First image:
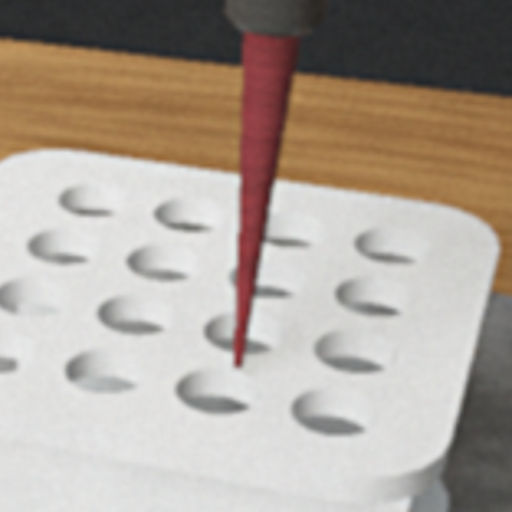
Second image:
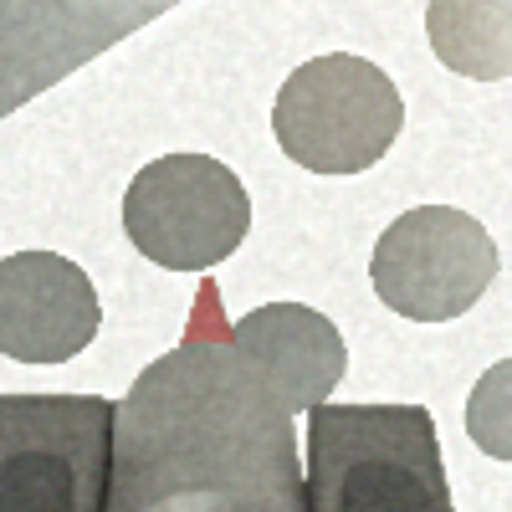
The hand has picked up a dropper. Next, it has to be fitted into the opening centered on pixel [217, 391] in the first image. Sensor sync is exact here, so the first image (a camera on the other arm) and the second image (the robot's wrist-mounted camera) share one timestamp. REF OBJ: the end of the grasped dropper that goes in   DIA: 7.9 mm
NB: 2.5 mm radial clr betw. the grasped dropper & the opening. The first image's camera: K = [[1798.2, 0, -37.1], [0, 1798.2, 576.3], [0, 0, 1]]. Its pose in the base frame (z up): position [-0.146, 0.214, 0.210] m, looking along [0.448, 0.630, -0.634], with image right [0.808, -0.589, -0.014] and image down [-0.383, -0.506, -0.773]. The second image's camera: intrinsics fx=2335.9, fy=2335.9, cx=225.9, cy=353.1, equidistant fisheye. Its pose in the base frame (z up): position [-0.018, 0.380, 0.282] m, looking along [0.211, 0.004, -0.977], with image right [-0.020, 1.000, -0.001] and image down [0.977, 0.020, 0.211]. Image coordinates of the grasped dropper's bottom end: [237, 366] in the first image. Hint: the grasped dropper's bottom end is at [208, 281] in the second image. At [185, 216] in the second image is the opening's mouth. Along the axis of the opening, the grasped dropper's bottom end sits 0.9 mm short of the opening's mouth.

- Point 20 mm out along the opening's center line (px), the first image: [228, 274]
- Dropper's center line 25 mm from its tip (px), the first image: [253, 217]
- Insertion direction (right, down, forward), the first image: [0.01, 0.77, 0.63]
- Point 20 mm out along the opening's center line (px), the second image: [181, 251]
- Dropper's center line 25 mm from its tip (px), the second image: [207, 338]
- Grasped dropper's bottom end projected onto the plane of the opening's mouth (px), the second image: [208, 279]
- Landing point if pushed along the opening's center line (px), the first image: [237, 371]
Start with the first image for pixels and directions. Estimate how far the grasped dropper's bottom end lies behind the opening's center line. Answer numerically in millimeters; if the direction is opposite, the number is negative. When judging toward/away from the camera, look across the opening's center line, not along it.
6
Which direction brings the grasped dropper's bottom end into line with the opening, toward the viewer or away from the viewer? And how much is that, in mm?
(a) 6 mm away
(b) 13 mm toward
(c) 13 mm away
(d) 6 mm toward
d
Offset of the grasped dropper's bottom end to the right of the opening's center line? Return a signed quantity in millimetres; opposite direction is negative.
3
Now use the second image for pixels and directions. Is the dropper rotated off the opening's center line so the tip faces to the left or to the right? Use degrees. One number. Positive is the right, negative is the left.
0
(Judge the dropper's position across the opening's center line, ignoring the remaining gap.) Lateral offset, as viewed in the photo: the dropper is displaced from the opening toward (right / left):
Right
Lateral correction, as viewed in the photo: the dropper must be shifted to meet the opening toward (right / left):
Left
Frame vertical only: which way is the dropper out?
Toward the bottom
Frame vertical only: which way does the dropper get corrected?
Toward the top
